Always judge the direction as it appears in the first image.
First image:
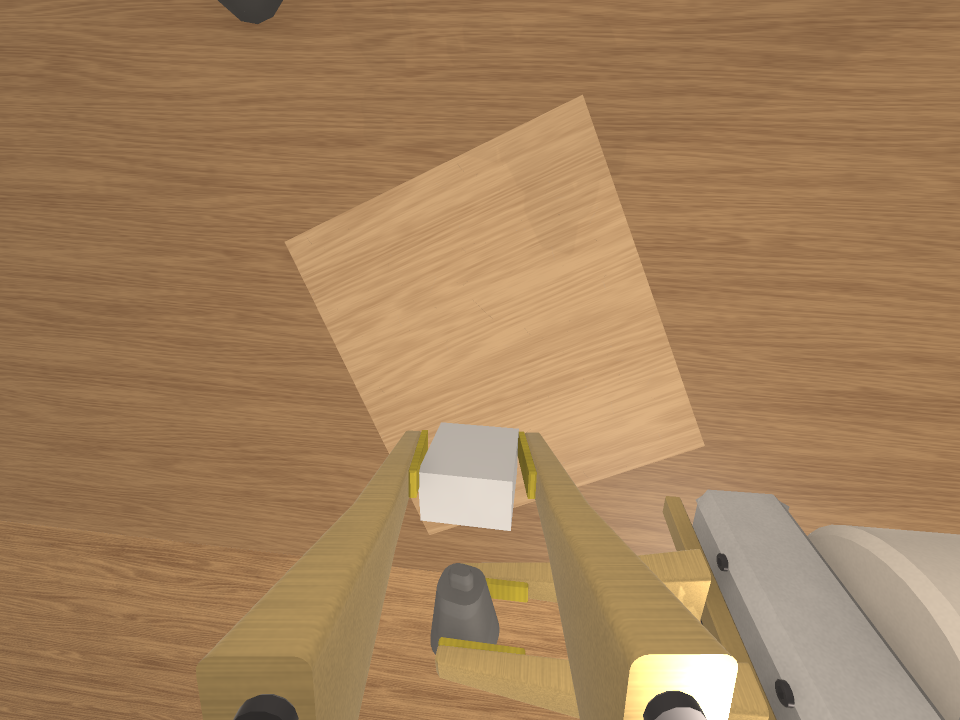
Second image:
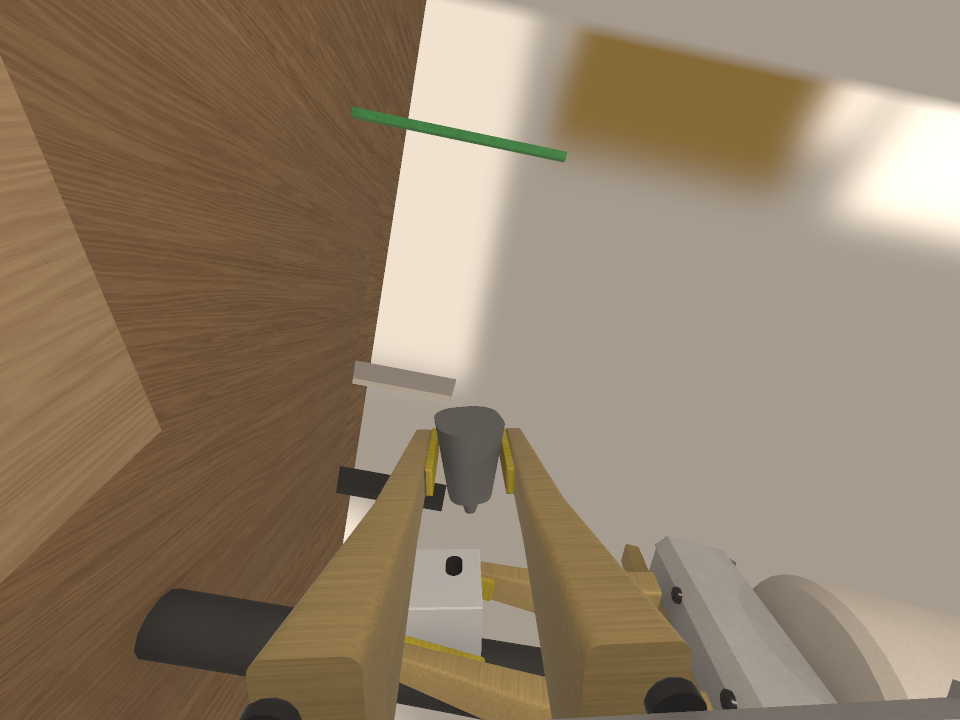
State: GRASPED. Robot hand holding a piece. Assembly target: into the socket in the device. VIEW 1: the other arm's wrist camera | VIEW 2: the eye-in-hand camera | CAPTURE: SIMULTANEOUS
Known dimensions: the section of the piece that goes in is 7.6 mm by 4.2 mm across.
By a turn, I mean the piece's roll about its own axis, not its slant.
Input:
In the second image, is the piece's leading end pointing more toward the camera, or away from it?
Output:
Away

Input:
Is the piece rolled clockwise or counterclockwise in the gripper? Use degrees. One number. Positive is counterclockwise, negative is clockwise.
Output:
-11
